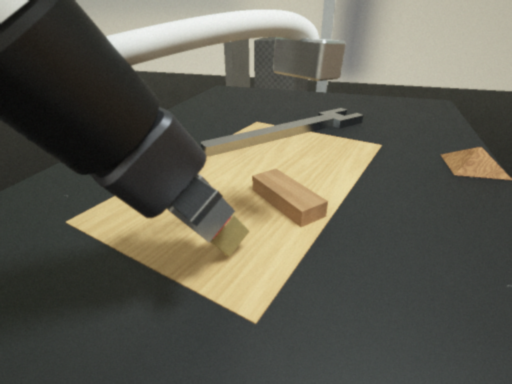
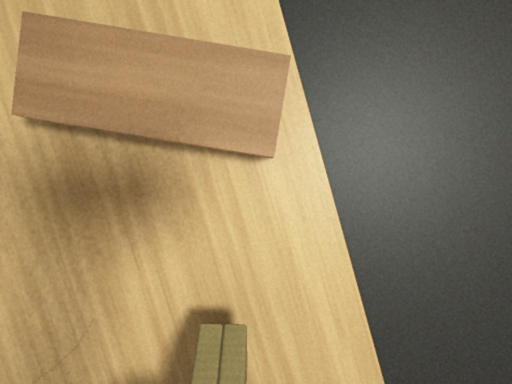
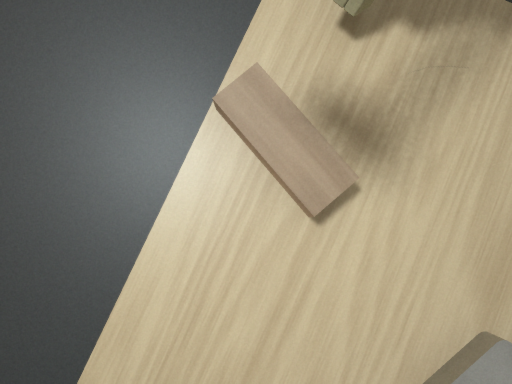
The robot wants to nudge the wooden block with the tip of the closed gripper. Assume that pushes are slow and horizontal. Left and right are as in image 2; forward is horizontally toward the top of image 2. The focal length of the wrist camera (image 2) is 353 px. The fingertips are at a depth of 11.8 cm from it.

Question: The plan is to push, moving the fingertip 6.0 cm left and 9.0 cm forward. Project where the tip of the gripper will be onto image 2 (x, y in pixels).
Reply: [31, 69]

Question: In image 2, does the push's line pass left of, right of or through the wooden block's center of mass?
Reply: Left of it

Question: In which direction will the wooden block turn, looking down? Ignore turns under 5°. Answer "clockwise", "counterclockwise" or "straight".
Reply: clockwise
